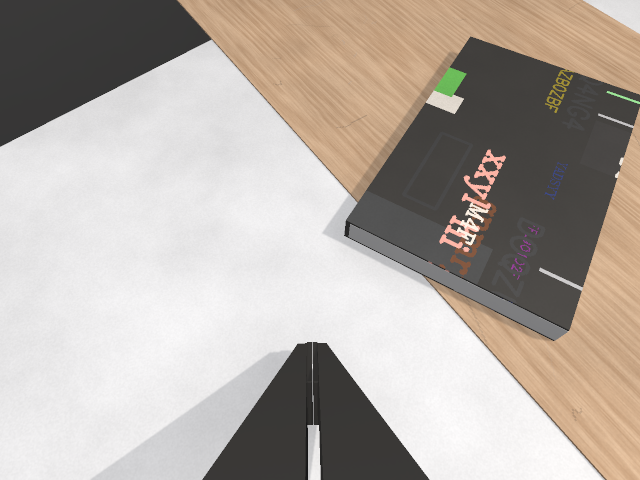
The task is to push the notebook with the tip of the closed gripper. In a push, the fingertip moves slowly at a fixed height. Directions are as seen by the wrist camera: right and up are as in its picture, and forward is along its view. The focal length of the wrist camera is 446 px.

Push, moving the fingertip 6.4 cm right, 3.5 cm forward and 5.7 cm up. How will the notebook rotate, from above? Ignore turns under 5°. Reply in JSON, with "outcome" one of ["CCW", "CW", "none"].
{"outcome": "none"}

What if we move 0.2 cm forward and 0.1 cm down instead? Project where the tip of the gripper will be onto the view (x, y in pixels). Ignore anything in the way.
(312, 361)

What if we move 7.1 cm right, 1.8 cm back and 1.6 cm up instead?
(539, 326)
